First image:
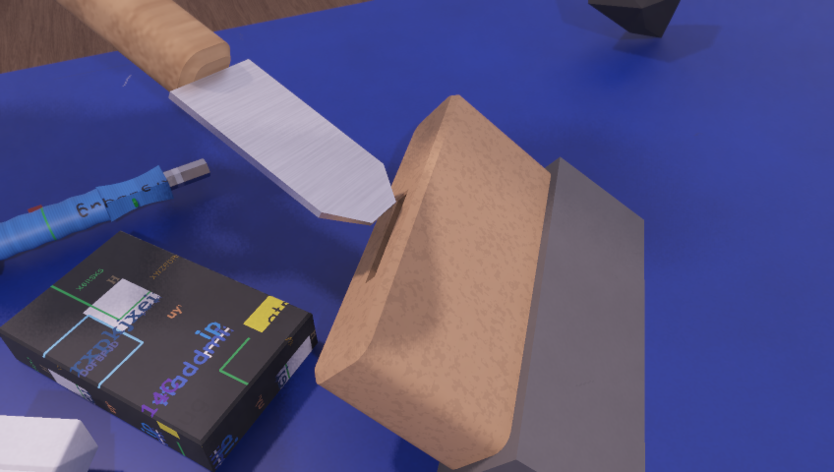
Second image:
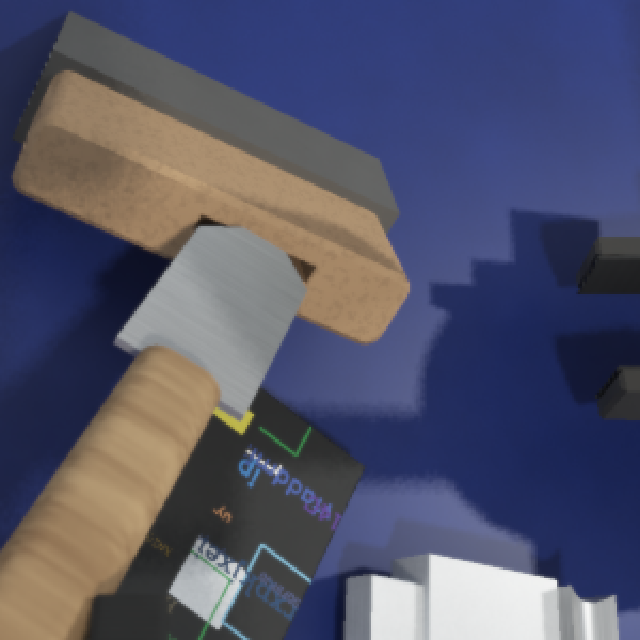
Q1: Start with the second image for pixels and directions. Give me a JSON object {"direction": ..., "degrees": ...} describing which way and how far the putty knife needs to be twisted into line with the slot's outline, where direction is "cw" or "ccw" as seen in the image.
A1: {"direction": "cw", "degrees": 2}

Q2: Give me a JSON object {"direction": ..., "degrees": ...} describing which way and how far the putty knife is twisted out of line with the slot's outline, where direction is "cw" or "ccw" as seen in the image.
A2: {"direction": "ccw", "degrees": 2}

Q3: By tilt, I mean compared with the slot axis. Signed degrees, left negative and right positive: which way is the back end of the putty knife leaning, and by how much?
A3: -23°

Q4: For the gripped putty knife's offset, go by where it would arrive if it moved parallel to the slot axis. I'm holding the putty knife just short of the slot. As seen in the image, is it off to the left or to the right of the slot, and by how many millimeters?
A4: To the right, 2 mm

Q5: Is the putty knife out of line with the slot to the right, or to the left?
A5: right

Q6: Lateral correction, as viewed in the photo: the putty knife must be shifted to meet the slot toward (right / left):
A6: Left

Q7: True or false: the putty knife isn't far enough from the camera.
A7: True

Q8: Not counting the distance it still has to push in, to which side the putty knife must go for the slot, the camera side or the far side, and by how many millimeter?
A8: To the far side, 3 mm.

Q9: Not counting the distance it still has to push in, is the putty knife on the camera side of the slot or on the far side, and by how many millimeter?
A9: On the camera side, 3 mm.
